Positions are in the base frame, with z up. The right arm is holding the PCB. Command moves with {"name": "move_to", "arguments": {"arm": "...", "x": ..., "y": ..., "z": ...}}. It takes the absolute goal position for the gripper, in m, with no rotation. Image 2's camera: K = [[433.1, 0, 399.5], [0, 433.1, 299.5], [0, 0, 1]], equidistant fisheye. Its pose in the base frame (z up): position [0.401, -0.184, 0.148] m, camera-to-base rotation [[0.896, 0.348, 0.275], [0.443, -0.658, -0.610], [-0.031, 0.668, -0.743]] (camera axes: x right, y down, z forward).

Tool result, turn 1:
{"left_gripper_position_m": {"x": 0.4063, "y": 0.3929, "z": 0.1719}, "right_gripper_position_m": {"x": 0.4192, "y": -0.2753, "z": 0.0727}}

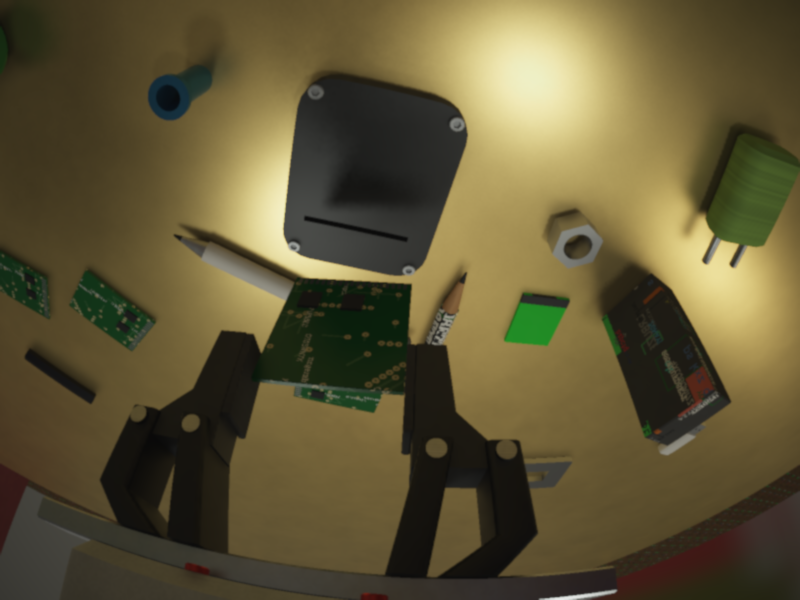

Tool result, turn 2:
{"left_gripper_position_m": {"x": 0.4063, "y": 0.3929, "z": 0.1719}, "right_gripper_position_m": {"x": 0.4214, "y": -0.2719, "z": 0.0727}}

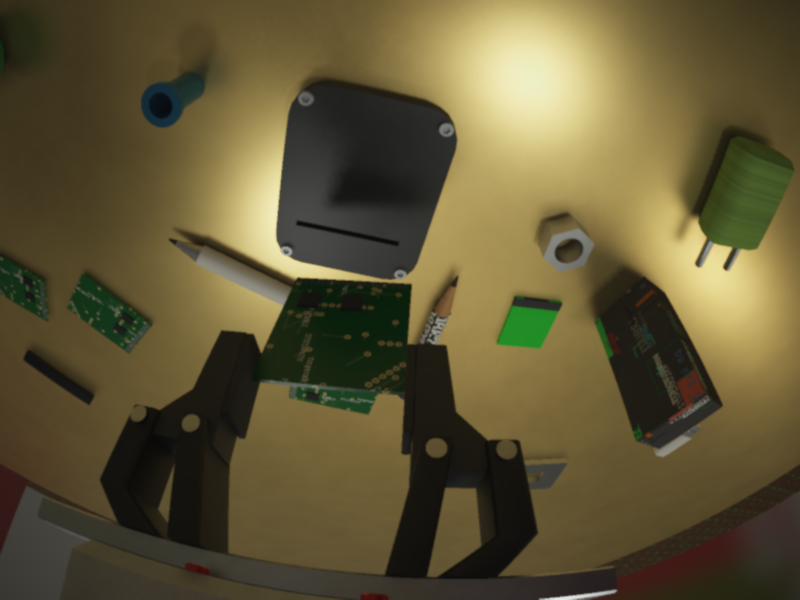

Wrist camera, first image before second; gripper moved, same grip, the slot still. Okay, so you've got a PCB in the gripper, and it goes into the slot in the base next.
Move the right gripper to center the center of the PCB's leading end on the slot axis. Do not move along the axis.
{"name": "move_to", "arguments": {"arm": "right", "x": 0.4153, "y": -0.2715, "z": 0.0727}}
